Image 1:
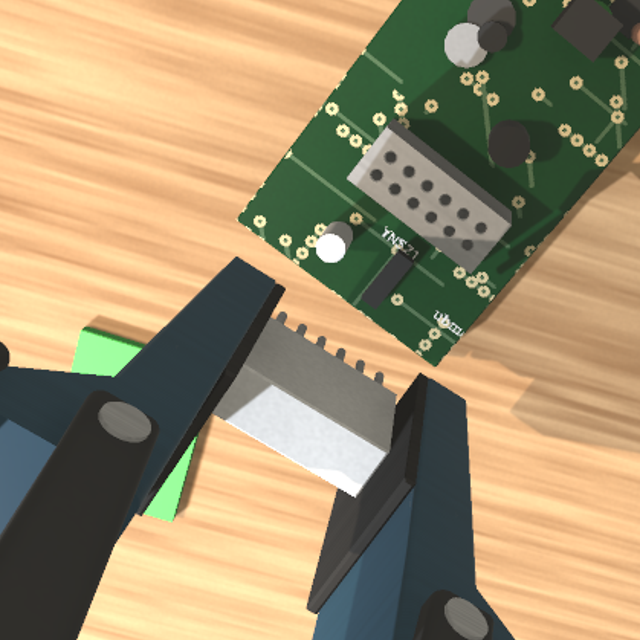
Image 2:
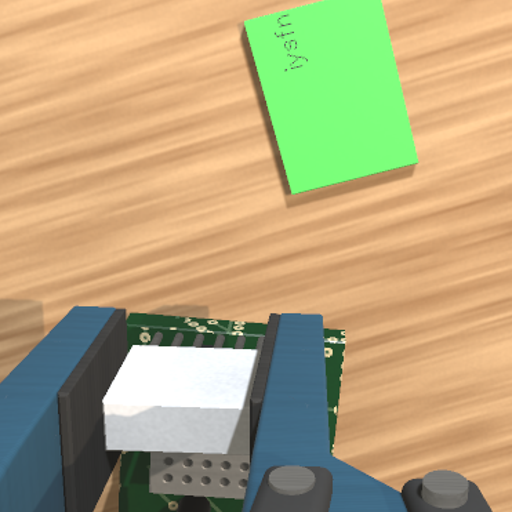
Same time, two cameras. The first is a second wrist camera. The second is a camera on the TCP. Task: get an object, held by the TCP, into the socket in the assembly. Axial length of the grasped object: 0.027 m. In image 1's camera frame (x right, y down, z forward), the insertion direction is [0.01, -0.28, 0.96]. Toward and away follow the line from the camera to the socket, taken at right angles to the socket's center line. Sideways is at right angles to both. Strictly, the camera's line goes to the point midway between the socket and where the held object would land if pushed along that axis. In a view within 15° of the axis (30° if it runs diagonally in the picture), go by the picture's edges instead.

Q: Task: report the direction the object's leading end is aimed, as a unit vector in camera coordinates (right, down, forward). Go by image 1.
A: [-0.04, -0.27, 0.96]

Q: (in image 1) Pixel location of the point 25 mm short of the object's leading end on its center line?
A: (302, 426)

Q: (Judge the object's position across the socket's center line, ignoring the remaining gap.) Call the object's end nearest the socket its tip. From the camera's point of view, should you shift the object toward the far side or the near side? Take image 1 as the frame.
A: The near side

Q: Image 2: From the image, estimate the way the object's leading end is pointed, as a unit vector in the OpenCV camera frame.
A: [0.00, -0.34, 0.94]

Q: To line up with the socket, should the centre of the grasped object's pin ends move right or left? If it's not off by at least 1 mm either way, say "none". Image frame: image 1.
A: Right

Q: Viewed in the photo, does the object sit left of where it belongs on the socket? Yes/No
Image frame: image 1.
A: Yes

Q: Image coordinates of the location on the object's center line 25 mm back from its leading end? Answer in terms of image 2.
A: (183, 422)

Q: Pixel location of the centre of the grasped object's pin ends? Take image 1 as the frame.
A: (325, 354)

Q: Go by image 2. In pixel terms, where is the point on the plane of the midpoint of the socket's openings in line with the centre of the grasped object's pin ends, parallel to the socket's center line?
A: (214, 334)

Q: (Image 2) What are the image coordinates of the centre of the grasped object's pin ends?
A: (210, 346)

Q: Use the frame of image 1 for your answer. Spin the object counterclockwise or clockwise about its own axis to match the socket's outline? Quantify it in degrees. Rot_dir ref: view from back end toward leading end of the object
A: Clockwise, 4°

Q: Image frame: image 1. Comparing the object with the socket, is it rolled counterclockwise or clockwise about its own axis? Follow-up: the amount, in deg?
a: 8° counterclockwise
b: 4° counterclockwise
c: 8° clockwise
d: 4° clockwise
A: b

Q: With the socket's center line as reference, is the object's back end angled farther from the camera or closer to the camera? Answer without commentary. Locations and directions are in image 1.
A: Closer

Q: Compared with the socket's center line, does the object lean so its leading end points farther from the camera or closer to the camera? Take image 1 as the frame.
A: Farther

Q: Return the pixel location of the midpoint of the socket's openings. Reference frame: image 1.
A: (429, 202)

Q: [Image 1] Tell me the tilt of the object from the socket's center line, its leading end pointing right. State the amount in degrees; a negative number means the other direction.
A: -3

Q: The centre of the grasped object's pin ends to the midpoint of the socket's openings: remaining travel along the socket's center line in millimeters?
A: 5.4 mm

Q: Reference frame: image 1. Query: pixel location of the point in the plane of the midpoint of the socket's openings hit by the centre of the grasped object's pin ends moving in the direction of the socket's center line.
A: (331, 342)

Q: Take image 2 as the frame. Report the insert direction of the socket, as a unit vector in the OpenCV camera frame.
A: [-0.05, -0.30, 0.95]

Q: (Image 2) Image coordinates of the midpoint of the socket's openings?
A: (215, 473)

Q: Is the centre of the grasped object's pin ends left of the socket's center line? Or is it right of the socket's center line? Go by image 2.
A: Left

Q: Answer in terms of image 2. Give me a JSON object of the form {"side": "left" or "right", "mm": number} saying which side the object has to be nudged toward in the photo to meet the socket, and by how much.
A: {"side": "right", "mm": 6.0}
